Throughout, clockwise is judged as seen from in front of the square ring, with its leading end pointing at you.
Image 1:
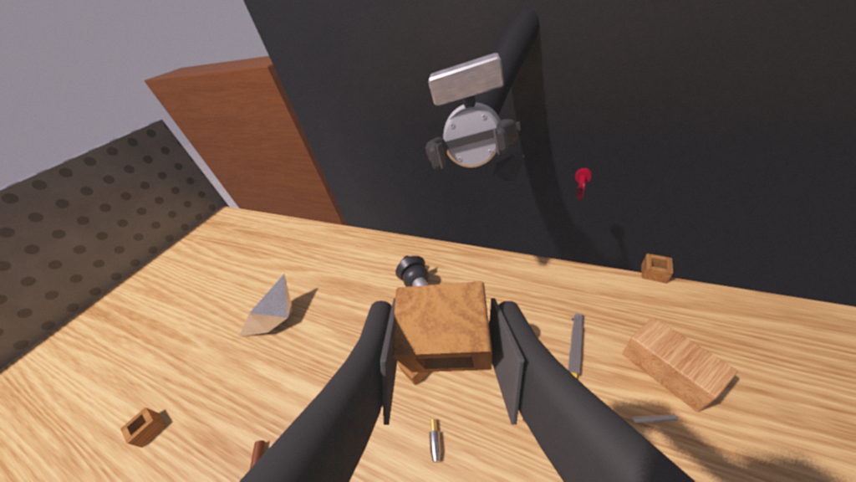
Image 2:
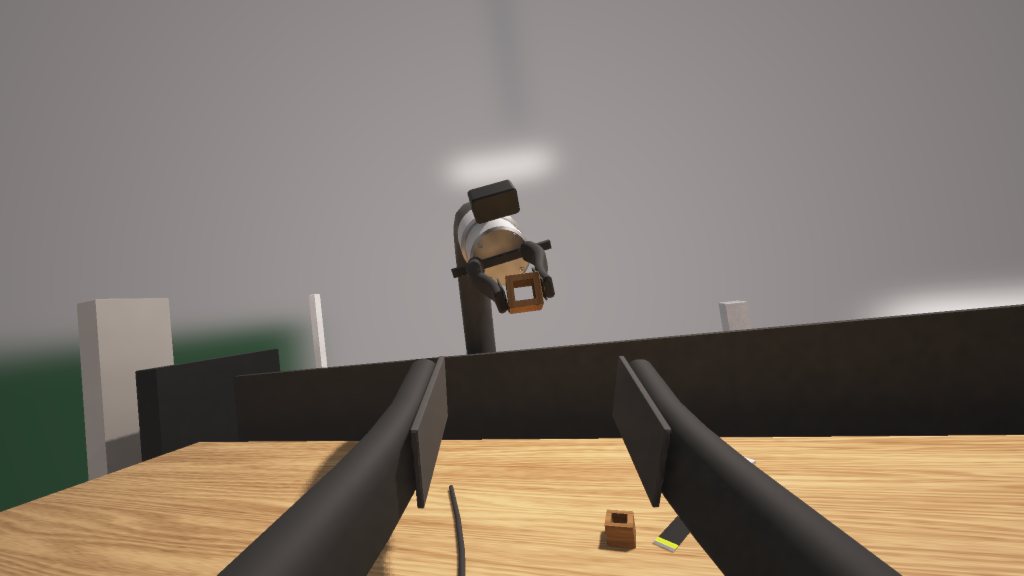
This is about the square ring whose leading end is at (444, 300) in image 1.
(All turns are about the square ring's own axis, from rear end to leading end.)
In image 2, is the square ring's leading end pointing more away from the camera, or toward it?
Toward

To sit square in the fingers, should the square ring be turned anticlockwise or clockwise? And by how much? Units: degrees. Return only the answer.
Anticlockwise, 11°

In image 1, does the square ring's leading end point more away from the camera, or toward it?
Away
